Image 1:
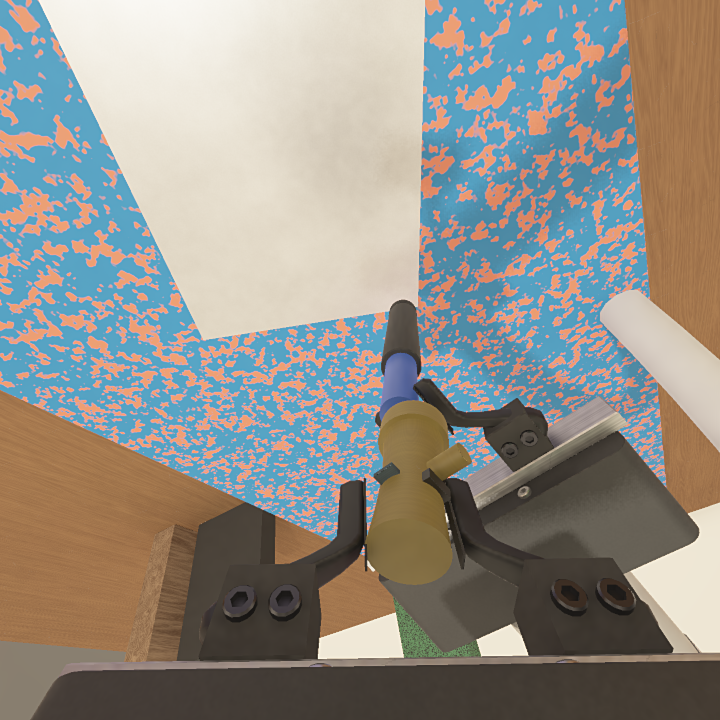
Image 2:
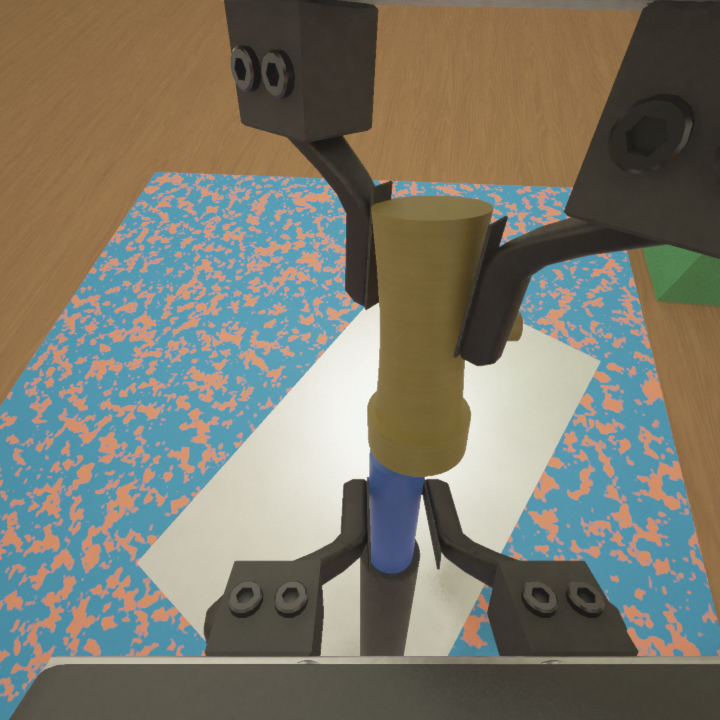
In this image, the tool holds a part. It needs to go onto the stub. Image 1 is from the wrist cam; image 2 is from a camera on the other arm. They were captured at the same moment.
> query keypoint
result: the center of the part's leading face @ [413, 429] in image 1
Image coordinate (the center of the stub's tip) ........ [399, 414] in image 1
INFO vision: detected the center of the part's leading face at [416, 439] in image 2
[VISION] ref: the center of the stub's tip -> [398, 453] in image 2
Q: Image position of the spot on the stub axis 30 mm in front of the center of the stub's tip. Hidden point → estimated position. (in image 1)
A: [397, 464]
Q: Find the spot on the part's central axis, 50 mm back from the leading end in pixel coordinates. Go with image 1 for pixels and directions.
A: [408, 546]
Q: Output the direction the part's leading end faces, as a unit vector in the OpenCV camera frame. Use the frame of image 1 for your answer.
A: [0.16, -0.36, 0.92]
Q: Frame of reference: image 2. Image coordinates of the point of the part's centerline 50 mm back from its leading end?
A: [430, 217]
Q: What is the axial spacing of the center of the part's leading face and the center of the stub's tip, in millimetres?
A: 9.0 mm
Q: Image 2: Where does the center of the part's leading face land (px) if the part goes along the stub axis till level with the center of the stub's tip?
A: [413, 464]
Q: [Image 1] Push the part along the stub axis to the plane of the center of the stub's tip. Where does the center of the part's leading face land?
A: [413, 416]
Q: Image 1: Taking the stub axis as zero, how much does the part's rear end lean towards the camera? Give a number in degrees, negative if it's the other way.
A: 0
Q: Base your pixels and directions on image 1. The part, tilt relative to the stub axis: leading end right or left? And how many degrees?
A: Right, 3 deg
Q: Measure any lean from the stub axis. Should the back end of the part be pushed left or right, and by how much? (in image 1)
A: Right, 3°
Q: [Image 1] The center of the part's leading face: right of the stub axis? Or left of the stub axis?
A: Right
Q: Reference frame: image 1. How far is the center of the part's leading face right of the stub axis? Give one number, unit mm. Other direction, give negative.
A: +5.0
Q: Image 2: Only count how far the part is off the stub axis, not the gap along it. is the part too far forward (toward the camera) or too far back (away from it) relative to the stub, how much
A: too far forward, 3.1 mm
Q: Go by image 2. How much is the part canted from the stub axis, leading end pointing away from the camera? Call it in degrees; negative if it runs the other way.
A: -1
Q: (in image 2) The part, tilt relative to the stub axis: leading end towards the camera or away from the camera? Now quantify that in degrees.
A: Towards, 1 deg
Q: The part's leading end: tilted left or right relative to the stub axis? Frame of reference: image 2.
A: Right
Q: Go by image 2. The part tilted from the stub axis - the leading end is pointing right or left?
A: Right
